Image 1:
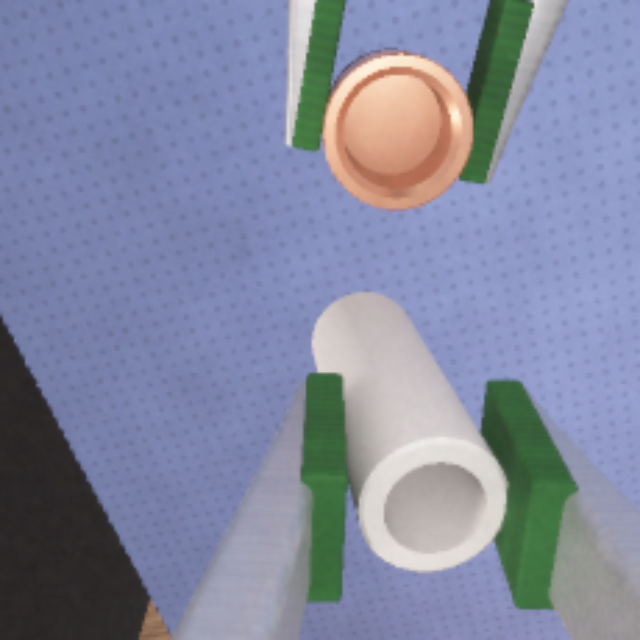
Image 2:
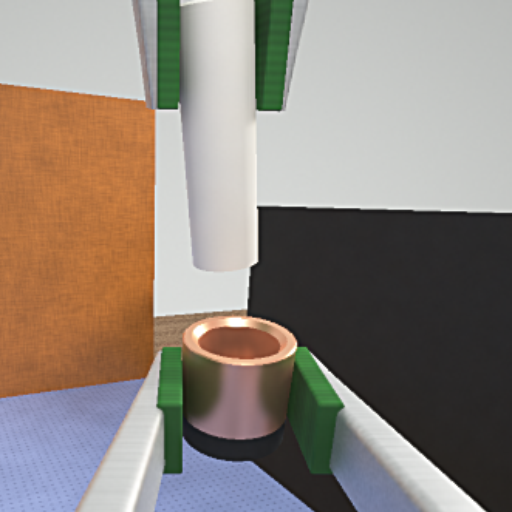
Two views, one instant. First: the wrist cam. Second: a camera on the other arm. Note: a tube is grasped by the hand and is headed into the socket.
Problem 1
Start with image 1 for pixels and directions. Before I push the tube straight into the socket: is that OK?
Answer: Not yet. Tilt the tube's tail end 6.3 degrees left, pivoting on its tip. Move the tube 7 mm right and 45 mm up in the image. Then push it straight in.
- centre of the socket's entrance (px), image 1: (398, 134)
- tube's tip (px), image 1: (363, 341)
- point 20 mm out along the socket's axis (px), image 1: (405, 145)
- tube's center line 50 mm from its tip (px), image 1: (403, 434)
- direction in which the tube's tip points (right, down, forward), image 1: [-0.11, -0.41, 0.90]
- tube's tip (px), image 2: (225, 261)
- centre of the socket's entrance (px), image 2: (239, 337)
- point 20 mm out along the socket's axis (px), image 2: (244, 271)
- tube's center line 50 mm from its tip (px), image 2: (217, 106)
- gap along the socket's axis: 9 mm
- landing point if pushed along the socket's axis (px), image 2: (223, 285)
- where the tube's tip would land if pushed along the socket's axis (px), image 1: (361, 329)
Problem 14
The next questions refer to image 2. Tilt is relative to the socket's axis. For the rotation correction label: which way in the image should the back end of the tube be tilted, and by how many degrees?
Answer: Right, 6.1°
